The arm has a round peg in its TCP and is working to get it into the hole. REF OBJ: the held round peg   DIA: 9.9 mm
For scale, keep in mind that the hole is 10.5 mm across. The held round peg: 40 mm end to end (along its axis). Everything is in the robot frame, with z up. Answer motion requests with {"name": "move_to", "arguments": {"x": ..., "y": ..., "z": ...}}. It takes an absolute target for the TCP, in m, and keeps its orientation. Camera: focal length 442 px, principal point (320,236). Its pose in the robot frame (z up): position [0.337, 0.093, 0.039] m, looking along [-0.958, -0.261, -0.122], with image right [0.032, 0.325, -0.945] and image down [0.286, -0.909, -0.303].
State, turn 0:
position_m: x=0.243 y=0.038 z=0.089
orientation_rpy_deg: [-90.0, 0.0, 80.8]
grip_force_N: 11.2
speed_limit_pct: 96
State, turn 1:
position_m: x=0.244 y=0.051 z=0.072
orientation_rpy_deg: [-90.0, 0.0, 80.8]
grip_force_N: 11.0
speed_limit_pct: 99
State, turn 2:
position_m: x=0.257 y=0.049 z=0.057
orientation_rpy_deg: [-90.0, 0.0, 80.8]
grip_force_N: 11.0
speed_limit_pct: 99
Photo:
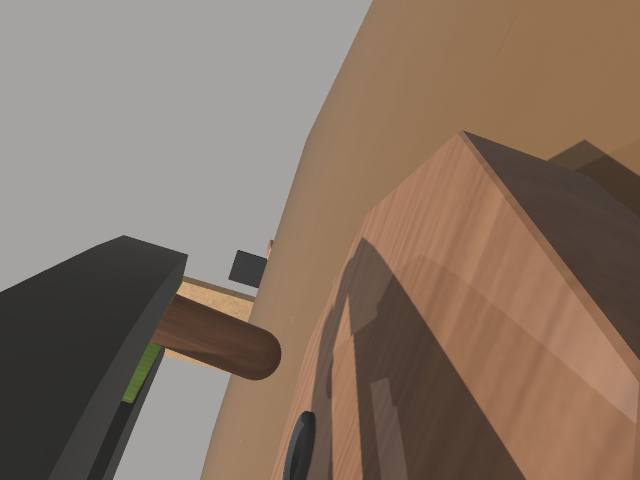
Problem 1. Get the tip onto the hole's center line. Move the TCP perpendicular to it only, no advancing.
{"name": "move_to", "arguments": {"x": 0.265, "y": 0.036, "z": 0.057}}
